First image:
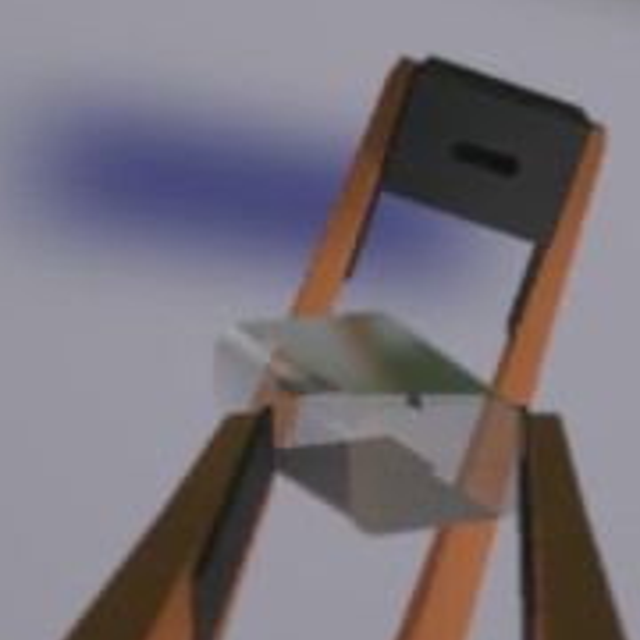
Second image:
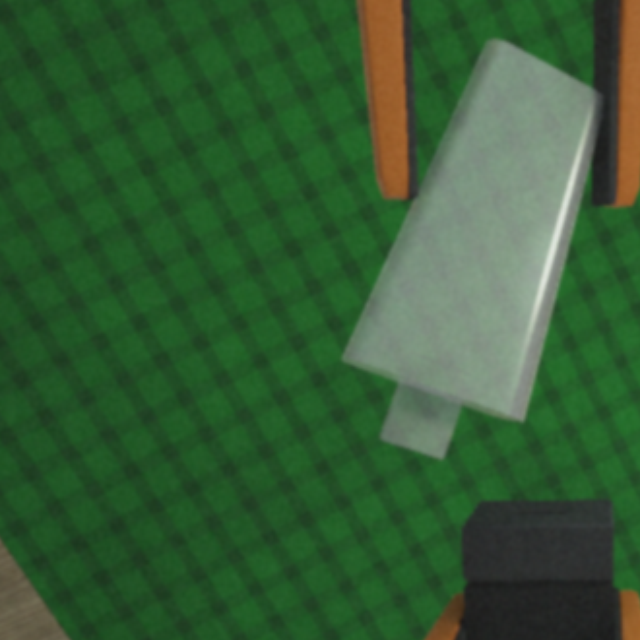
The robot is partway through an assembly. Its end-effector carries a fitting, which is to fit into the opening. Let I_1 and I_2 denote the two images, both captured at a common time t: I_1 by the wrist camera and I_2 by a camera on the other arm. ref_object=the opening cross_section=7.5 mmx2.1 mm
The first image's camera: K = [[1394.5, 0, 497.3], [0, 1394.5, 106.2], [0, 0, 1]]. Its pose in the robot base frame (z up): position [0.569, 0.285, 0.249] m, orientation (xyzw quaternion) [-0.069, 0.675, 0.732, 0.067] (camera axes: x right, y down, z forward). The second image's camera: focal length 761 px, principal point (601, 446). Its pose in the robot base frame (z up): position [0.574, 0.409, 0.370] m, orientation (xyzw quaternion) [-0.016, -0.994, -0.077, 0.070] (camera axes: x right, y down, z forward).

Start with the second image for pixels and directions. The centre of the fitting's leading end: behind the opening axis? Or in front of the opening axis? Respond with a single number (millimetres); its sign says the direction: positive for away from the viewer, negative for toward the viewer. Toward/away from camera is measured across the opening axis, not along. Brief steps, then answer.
Leading end at (411, 449), opening at (541, 511)
Gap along the axis ≈ 12.9 mm
Pushed straight in, it lands at (417, 568)
Its miss has a component of 49.6 px toward the viewer
Scale that way ≈ 2.2 px/mm
Offset = 49.6 / 2.2 = 22.5 mm
Final answer: -22.5

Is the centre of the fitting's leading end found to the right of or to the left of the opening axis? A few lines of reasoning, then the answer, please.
Leading end at (411, 449), opening at (541, 511)
Gap along the axis ≈ 12.9 mm
Pushed straight in, it lands at (417, 568)
Its miss has a component of 124.0 px to the left
Scale that way ≈ 8.25 px/mm
Offset = 124.0 / 8.25 = 15.0 mm
Final answer: Left

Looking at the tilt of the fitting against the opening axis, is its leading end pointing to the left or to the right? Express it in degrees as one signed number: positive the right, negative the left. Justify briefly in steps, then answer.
Leading end at (411, 449)
30 mm back along its center line: (506, 182)
If it were straight, that would be at (396, 146)
The difference has a component of 107.2 px to the right
At about 9.97 px/mm, that's 107.2 / 9.97 = 10.8 mm
Its back end leans asin(10.8 / 30) = 21° that way, so its leading end points to the left
Final answer: -21

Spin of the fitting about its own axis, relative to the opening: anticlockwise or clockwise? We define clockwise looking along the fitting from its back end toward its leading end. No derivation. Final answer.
Anticlockwise

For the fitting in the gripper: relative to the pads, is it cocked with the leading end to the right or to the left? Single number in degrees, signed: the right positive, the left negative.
-23

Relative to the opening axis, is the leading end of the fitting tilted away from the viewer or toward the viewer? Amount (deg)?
Toward, 9 deg

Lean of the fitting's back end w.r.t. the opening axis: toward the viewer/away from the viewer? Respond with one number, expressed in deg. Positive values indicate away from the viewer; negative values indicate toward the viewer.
9

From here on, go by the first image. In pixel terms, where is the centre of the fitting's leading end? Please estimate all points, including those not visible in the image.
(296, 368)

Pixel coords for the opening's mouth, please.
(485, 158)

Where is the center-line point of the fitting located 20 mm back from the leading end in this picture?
(354, 408)

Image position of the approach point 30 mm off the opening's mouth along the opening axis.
(484, 201)

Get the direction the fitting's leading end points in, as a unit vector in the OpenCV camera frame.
[-0.38, 0.00, 0.92]

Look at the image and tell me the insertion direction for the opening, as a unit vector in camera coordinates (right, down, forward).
[0.00, -0.09, 1.00]

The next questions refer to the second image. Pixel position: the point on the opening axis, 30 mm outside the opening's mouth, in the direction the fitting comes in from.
(536, 290)

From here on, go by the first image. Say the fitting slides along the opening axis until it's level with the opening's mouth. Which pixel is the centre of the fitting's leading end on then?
(312, 336)
